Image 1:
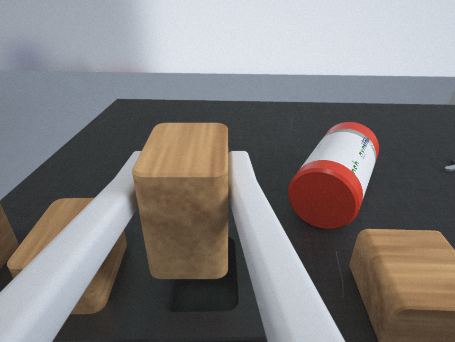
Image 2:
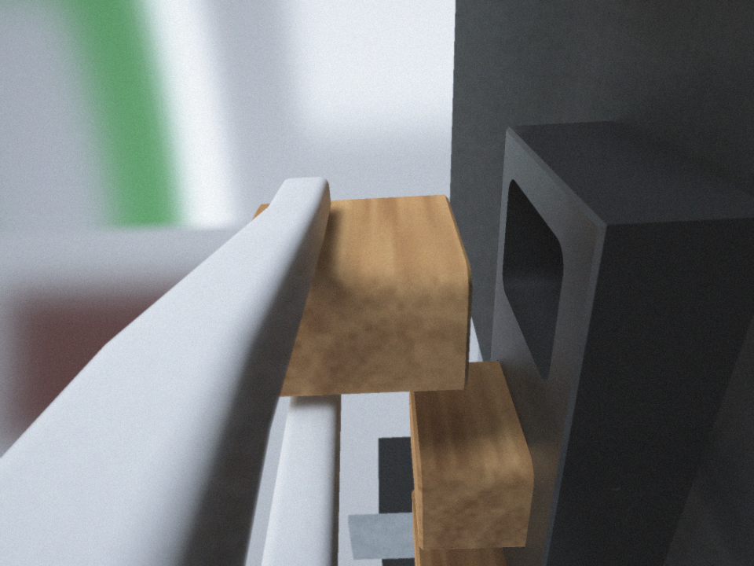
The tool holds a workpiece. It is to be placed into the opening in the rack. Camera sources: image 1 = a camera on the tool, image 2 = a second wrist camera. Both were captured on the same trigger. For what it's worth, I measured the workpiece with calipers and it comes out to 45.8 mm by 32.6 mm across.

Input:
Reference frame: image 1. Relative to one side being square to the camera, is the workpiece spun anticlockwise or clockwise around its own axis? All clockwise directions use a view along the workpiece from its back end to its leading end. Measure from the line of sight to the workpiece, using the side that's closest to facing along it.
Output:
Clockwise
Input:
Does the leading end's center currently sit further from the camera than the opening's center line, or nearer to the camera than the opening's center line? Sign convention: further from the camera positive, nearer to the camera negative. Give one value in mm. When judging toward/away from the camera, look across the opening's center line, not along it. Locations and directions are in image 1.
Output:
2.9
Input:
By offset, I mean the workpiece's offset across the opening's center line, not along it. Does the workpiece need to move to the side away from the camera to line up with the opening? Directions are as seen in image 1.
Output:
No
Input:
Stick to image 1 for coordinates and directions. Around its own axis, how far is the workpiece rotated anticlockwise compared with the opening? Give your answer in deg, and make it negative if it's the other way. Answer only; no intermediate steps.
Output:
-1.3
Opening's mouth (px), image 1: [202, 269]
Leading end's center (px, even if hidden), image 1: [193, 241]
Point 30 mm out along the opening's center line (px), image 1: [200, 221]
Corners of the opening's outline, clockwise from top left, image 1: [174, 237], [234, 236], [239, 310], [161, 312]
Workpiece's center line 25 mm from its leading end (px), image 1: [189, 197]
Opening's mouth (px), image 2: [526, 271]
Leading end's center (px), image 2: [456, 284]
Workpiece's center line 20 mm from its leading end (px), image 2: [374, 288]
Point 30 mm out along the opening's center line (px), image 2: [399, 277]
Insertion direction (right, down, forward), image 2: [1.00, -0.05, -0.03]
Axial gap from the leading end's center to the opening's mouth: 16.2 mm
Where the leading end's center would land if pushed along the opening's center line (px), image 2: [522, 281]
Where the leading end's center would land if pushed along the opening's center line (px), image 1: [194, 265]
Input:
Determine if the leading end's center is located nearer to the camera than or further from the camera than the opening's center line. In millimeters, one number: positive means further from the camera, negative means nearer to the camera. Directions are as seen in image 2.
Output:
4.1
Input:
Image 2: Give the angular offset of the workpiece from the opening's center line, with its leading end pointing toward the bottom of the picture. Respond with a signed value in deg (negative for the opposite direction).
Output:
0.0
